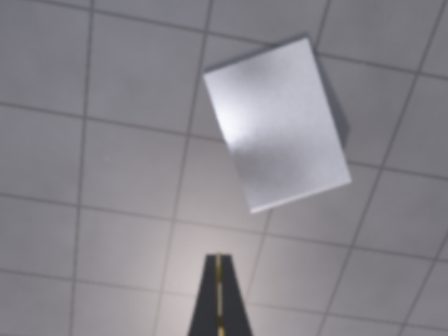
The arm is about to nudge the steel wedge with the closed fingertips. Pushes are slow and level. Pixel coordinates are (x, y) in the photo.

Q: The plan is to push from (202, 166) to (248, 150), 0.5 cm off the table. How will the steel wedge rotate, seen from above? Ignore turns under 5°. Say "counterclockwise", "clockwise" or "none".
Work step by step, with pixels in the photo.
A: In the photo, it goes mostly right.
The center of mass is at (282, 141).
The push's line passes through the center of mass.
Pushing right, through the center of mass, slides it with almost no turn.
Answer: none
